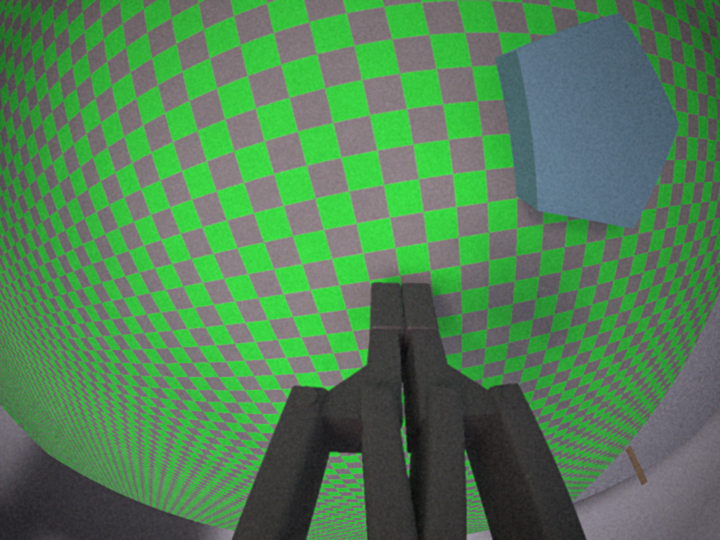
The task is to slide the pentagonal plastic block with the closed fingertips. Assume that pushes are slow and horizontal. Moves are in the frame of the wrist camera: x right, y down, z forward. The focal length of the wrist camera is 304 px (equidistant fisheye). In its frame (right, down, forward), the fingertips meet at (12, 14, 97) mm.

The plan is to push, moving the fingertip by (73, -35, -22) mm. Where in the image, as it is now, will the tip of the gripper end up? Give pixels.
(615, 208)

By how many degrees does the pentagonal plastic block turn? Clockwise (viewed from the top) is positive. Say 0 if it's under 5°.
-18
